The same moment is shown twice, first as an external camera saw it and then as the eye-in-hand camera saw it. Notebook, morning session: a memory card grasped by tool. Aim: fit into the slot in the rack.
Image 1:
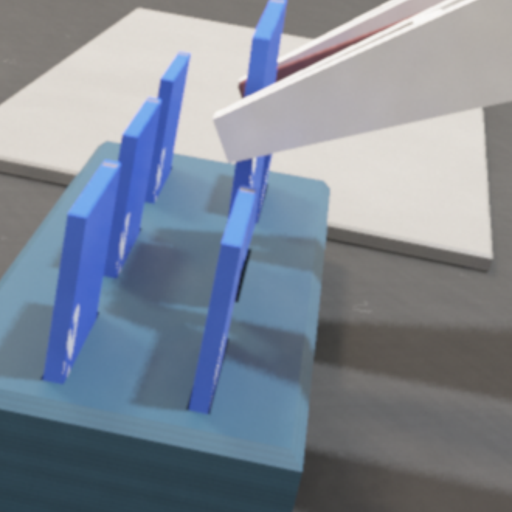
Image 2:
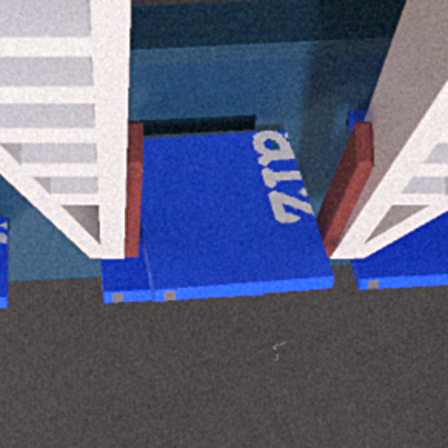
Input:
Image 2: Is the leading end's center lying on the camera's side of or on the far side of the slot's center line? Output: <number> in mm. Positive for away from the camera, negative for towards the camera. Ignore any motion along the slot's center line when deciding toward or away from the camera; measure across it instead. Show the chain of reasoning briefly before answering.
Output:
Image 2: leading end at [204, 140], slot at [174, 126]
Image 1: leading end at [237, 255], slot at [236, 272]
Let g be the gap along the axis, d the offset away from image 2's camera, and s the offset to the right in image 2
s ≈ 4.1 mm
In image 2 it looks 2.7 mm out along the axis: 0.55 g + 0.83 d - 0.02 s = 2.7
In image 1 it looks 2.3 mm out along the axis: 0.95 g - 0.04 d - 0.3 s = 2.3
Solving: g = 3.8 mm, d = 0.9 mm
Answer: 0.9

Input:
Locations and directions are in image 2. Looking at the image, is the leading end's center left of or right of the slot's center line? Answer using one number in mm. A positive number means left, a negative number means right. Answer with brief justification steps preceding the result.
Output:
Leading end at [204, 140], slot at [174, 126]
Gap along the axis ≈ 3.8 mm
Pushed straight in, it lands at [202, 125]
Its miss has a component of 27.8 px right
Scale that way ≈ 6.71 px/mm
Offset = 27.8 / 6.71 = 4.1 mm
Answer: -4.1

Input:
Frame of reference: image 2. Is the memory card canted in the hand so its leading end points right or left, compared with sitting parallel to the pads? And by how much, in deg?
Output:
7° left

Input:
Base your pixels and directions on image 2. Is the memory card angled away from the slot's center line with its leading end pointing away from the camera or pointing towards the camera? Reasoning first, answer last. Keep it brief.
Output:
Leading end at [204, 140]
30 mm back along its center line: [241, 279]
If it were straight, that would be at [228, 270]
The difference has a component of 11.6 px away from the camera
At about 5.78 px/mm, that's 11.6 / 5.78 = 2.0 mm
Its tail end leans asin(2.0 / 30) = 4° that way, so its leading end points towards the camera
Answer: Towards

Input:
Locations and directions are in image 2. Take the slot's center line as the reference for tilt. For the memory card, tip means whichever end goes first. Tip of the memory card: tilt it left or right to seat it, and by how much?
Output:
Right by 3°
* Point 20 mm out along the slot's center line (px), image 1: [264, 131]
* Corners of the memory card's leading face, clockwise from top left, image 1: [239, 225], [254, 227], [235, 288], [219, 286]
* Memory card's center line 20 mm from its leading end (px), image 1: [257, 110]
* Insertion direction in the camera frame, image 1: [-0.13, 0.89, 0.43]
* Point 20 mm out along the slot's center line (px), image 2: [186, 207]
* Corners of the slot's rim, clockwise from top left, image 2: [92, 122], [256, 114], [255, 129], [92, 137]
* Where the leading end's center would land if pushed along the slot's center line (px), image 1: [232, 281]

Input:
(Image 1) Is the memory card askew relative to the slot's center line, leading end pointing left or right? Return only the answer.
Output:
Right

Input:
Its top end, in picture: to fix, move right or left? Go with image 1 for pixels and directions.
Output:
right
